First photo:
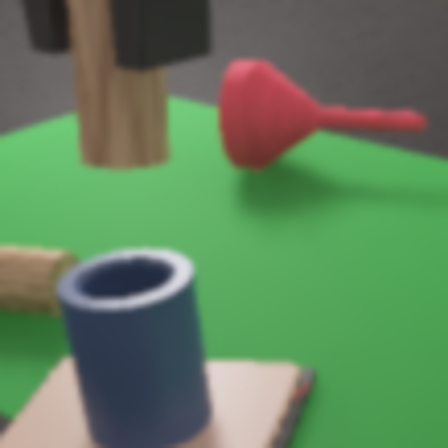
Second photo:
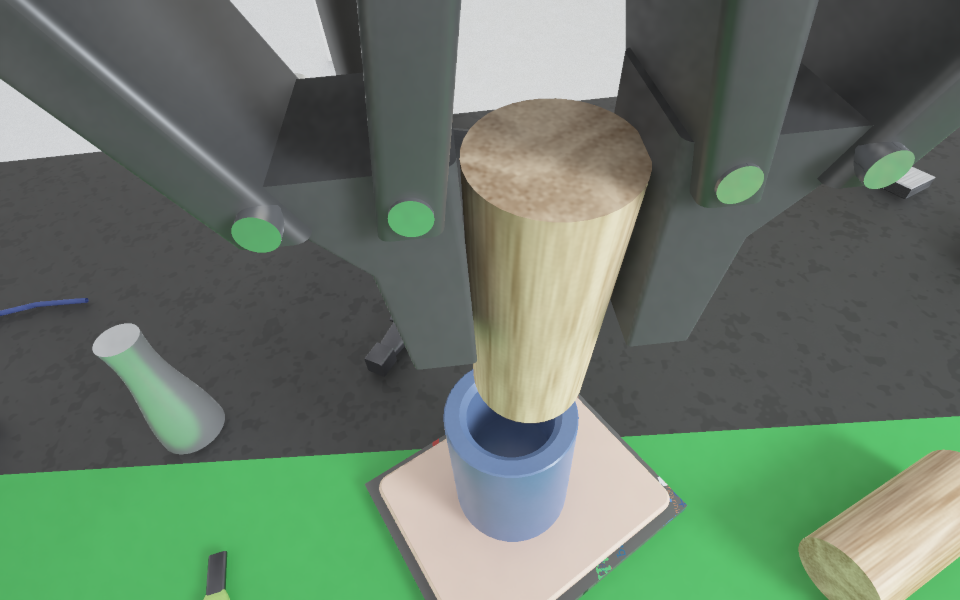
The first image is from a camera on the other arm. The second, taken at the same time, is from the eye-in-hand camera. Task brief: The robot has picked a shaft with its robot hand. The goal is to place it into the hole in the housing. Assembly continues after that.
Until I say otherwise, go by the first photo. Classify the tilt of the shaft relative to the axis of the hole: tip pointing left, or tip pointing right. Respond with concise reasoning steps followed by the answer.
Tip at x=125, y=159
20 mm back along its center line: x=120, y=80
If it were straight, that would be at x=112, y=82
The difference has a component of 9.1 px right
At about 4.12 px/mm, that's 9.1 / 4.12 = 2.2 mm
Its top leans asin(2.2 / 20) = 6° that way, so its tip points left
Final answer: Left
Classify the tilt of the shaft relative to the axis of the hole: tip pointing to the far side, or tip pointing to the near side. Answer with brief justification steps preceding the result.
If it were straight, the shaft would be seen about 71° from end-on
It's seen about 78° from end-on
Its top leans 78 - 71 = 7° to the far side, so its tip points to the near side
Final answer: Near side
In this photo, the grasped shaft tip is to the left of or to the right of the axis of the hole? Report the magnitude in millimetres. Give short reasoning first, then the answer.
Tip at x=125, y=159, hole at x=125, y=277
Gap along the axis ≈ 29.1 mm
Pushed straight in, it lands at x=142, y=263
Its miss has a component of 19.7 px right
Scale that way ≈ 3.87 px/mm
Offset = 19.7 / 3.87 = 5.1 mm
Final answer: 5.1 mm right
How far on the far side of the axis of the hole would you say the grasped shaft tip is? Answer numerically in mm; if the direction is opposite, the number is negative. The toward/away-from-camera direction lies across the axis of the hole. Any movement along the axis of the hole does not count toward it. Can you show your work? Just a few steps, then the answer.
The first photo: tip at x=125, y=159, hole at x=125, y=277
The second photo: tip at x=527, y=371, hole at x=510, y=412
Let g be the gap along the axis, d the offset away from the first photo's camera, and s the offset to the right in the first photo
s ≈ 5.1 mm
In the first photo it looks 29.5 mm out along the axis: 0.91 g + 0.41 d = 29.5
In the second photo it looks 3.7 mm across the axis (right is positive): 0.87 d - 0.5 s = 3.7
Solving: g = 29.2 mm, d = 7.2 mm
Final answer: 7.2
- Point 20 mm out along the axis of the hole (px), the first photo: x=112, y=206
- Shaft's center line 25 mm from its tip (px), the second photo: x=536, y=302
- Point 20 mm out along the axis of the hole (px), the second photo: x=510, y=366
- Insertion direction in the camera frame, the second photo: [0.05, 0.69, 0.72]
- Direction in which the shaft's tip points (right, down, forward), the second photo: [0.02, 0.58, 0.81]
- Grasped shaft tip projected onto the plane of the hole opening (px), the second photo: x=525, y=440
